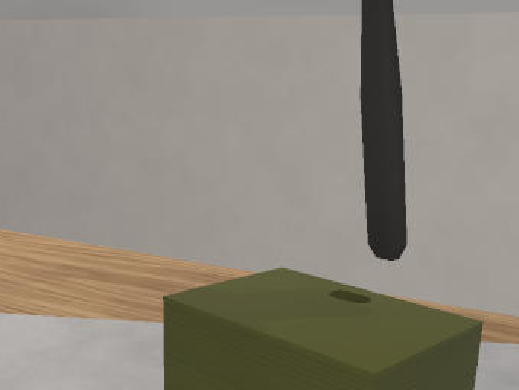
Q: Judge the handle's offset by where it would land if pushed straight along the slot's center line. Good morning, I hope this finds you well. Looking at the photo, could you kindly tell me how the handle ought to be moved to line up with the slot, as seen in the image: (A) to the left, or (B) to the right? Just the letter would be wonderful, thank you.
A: A

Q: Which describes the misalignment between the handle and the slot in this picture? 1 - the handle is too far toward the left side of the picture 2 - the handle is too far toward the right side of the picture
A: 2

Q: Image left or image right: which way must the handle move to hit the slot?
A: Image left

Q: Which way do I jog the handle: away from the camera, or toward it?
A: away

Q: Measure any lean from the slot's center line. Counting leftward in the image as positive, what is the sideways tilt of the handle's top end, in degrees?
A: 7°

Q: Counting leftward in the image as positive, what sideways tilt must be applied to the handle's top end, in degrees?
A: -7°

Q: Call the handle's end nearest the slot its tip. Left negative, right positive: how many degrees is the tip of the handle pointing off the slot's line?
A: 7°
